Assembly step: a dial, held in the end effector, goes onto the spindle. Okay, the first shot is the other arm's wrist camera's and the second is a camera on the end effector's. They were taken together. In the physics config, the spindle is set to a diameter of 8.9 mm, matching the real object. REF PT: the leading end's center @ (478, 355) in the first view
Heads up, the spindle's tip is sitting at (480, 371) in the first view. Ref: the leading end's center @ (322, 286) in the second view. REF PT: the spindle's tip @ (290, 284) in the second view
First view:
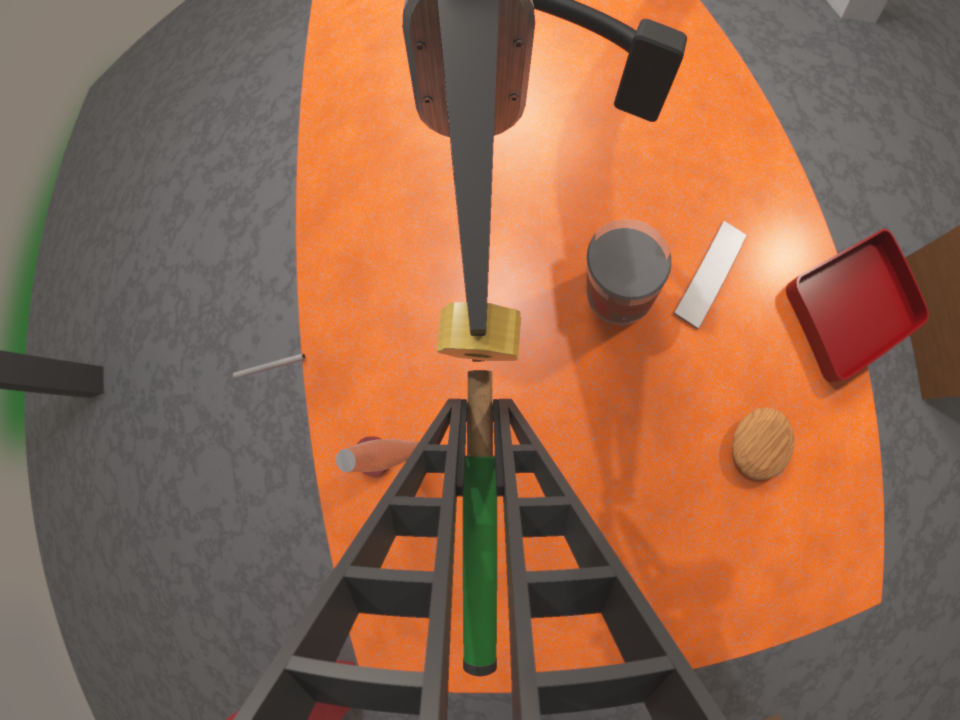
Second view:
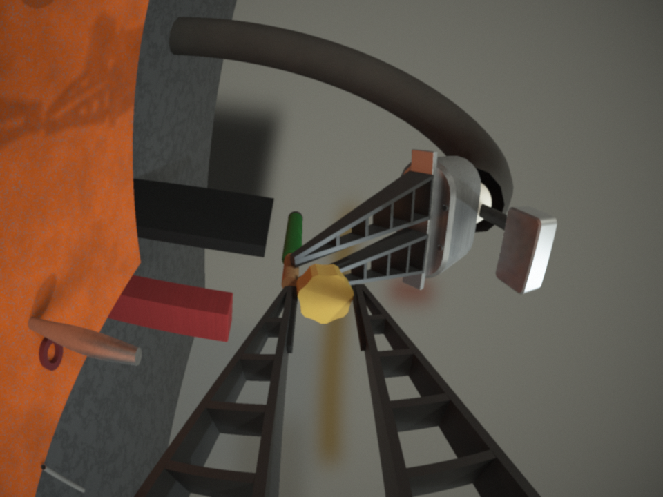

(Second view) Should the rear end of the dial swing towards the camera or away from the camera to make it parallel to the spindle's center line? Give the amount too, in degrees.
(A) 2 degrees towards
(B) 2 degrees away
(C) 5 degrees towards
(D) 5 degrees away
D

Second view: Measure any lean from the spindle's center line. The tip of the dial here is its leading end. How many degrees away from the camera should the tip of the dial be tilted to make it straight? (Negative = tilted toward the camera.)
-5°

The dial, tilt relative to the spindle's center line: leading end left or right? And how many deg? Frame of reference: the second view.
4 degrees left

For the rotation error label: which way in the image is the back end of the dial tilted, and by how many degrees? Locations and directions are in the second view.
Right, 4°
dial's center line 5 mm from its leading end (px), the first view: (479, 340)
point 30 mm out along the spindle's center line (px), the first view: (480, 291)
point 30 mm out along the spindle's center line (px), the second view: (287, 319)
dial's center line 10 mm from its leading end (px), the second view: (324, 295)
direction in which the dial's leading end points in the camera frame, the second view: [-0.15, -0.31, 0.94]
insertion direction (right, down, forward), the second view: [-0.09, -0.40, 0.91]
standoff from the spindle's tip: 2.7 mm
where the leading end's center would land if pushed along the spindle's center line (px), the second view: (321, 284)
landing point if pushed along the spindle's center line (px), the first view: (478, 364)

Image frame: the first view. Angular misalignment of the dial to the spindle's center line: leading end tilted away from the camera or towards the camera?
away

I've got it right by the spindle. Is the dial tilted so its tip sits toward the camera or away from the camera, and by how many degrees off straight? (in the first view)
Tip away from the camera, 4°
